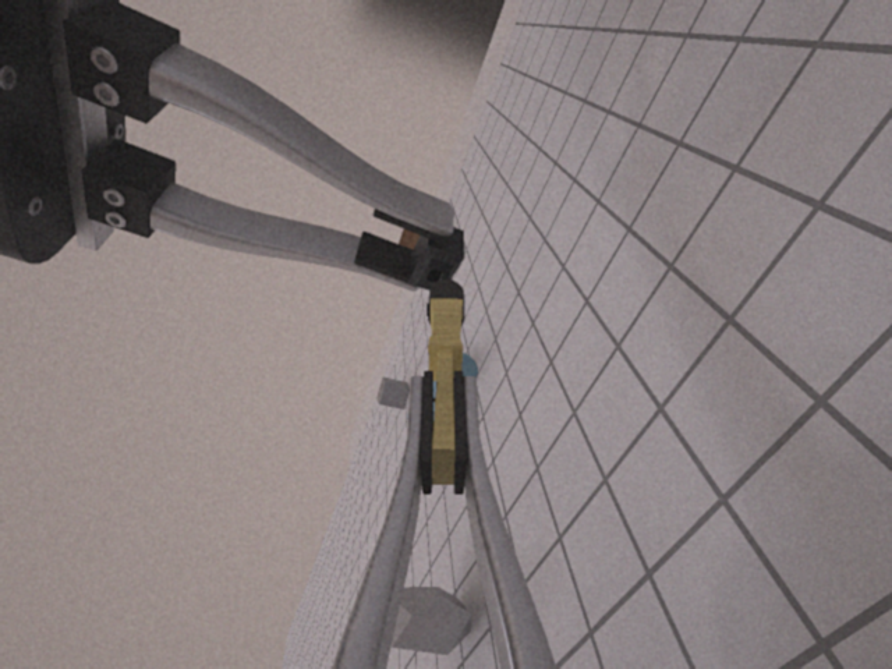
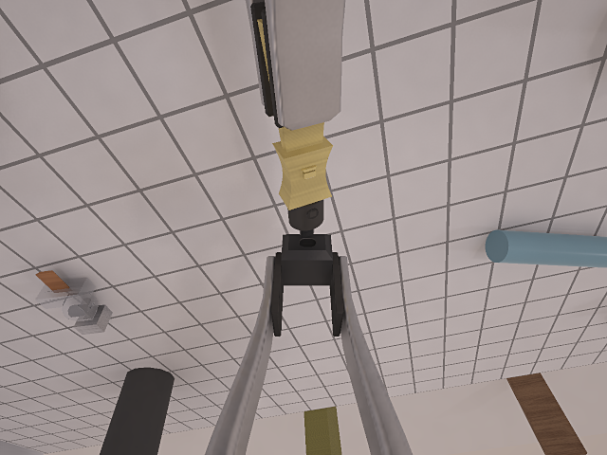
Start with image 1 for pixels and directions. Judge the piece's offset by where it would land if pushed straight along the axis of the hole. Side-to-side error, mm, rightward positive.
3.9 mm

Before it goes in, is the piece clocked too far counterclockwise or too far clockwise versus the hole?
counterclockwise

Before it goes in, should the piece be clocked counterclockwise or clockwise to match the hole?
clockwise

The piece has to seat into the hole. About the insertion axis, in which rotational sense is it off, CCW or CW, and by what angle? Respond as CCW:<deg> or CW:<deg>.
CCW:23

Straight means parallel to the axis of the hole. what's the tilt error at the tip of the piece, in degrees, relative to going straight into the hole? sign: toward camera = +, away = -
-3°

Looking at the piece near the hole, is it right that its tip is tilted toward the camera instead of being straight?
No

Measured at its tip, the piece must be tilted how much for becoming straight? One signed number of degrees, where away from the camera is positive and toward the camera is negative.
-3°

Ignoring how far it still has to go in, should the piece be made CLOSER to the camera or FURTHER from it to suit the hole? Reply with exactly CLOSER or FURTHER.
CLOSER
